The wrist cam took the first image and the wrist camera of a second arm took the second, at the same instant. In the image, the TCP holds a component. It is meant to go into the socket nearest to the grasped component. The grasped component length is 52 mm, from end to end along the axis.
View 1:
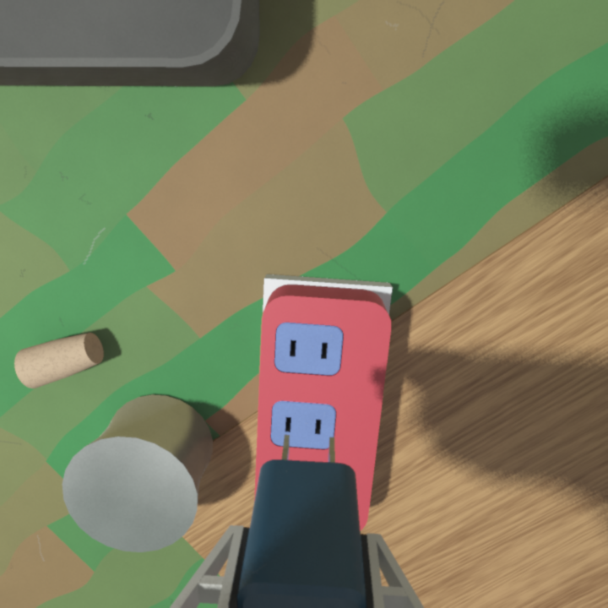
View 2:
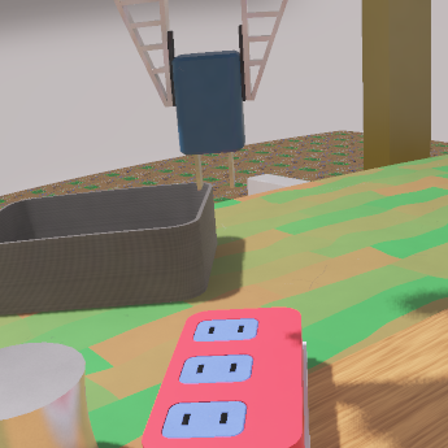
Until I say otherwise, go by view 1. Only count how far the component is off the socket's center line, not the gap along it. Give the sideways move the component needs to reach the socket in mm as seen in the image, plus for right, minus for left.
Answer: -2.0 mm

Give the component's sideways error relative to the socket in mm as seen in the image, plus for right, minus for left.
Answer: +2.0 mm

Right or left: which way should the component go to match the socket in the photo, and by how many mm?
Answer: Left, 2.0 mm

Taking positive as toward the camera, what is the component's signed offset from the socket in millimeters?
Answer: -3.8 mm

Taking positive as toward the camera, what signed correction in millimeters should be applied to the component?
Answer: +3.8 mm

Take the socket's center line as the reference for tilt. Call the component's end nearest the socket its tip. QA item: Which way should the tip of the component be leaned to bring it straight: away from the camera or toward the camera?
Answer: The tip should be leaned 6° away from the camera.

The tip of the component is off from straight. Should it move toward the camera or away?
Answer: away

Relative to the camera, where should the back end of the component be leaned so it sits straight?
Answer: Toward the camera
